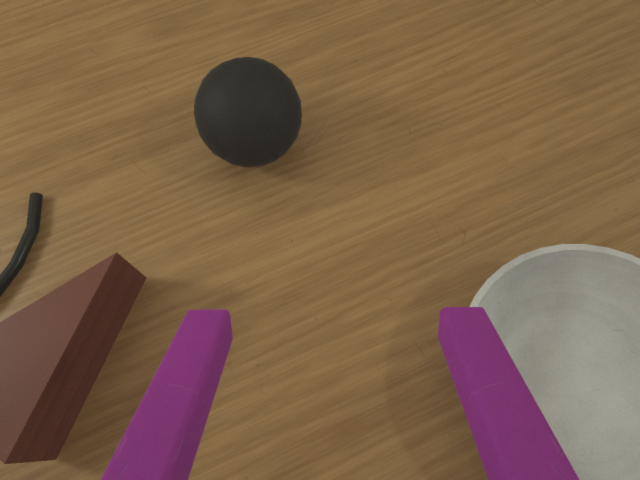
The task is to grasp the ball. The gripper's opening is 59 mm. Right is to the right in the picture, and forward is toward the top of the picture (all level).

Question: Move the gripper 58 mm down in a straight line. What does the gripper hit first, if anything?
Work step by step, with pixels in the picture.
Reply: Path of the gripper's tip: [334, 323] to [334, 354]
Height above the table: 105 mm to 48 mm
Nothing is in the way.
Answer: Nothing
